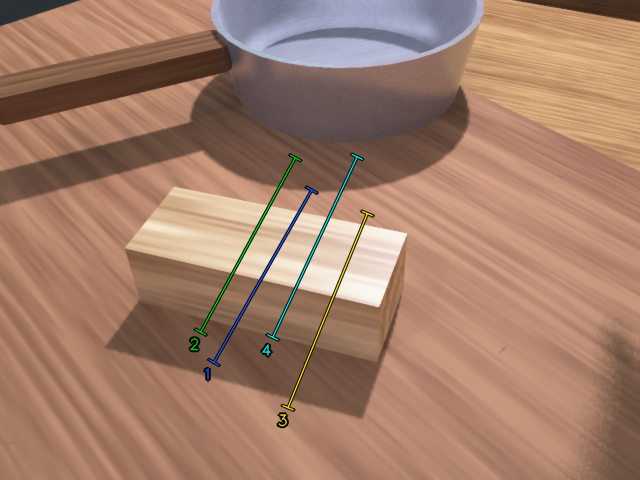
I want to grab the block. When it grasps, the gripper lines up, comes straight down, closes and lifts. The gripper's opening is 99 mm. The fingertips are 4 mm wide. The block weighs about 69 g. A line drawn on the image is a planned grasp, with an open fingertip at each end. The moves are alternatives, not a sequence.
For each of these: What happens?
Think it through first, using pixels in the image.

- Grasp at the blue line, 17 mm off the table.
Open fingertips: (213, 362) and (311, 190)
Way in: clear.
The fingers overlap it by 13 mm from their tips.
Width at the pads: 38 mm
Once gripped, the pads press on it head-on.
Weight: about 69 g
Center of mass: (269, 269), 1 mm horizontally from the middle of where it's gripped
The pads can hold that.
Answer: It's held firmly, and lifts cleanly.

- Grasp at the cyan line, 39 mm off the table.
Open fingertips: (272, 337) and (357, 156)
Way in: clear.
Between the pads: nothing. They close 10 mm short of it.
Answer: The fingers miss it, and close on air.
